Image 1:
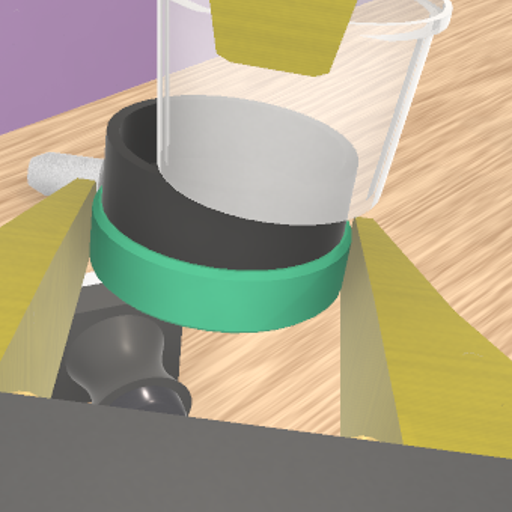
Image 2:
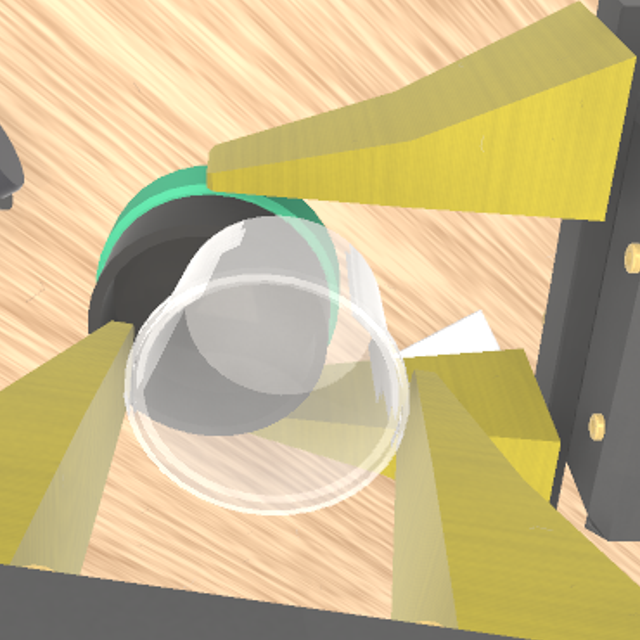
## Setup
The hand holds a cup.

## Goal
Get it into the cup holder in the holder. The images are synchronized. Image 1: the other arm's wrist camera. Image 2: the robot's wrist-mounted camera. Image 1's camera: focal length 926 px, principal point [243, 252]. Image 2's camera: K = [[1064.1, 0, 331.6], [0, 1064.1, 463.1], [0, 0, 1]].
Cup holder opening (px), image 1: [233, 139]
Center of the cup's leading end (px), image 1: [269, 172]
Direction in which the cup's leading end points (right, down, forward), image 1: [-0.13, 0.87, 0.48]
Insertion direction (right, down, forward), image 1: [-0.13, 0.87, 0.48]
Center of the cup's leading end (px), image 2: [280, 311]
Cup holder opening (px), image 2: [208, 337]
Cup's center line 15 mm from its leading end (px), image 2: [273, 355]
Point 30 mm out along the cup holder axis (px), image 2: [182, 434]
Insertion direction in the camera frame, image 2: [0.03, -0.59, 0.81]
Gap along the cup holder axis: 0.6 mm
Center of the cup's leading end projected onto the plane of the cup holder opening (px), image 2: [280, 309]
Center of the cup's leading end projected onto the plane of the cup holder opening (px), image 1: [269, 176]
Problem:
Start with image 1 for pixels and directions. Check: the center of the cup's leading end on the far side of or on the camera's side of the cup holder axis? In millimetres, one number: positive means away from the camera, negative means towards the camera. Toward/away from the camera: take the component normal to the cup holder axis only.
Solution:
-12.6
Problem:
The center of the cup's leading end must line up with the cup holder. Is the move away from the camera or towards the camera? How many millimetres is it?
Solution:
12.6 mm away
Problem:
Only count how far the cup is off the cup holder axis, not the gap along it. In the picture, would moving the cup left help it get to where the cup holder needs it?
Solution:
Yes
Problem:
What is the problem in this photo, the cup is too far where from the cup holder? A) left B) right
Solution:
B
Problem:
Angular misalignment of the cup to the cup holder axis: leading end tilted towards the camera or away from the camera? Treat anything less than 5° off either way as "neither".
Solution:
neither
